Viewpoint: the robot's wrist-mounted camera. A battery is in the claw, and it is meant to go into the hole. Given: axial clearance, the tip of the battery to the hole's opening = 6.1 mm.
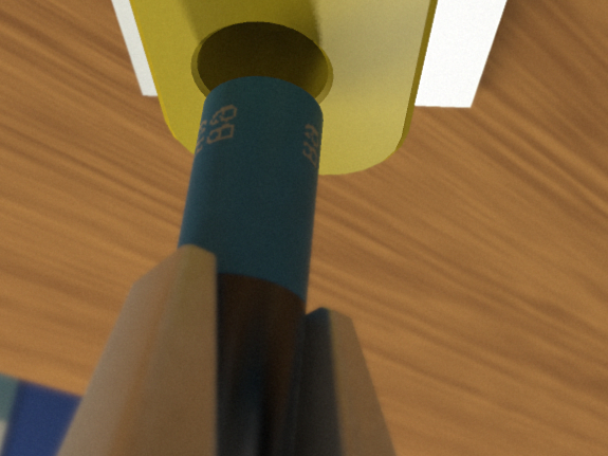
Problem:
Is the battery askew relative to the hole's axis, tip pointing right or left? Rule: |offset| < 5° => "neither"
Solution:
neither
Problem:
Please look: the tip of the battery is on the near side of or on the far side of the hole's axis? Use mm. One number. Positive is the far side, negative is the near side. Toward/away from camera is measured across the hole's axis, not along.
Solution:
-0.2
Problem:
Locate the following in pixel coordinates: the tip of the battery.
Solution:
(262, 114)
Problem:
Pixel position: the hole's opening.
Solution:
(261, 75)
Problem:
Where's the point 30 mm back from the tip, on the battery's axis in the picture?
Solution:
(229, 356)
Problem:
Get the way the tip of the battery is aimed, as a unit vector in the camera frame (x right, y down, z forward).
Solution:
[0.14, -0.89, 0.43]
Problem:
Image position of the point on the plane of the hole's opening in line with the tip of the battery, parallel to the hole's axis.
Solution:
(268, 75)
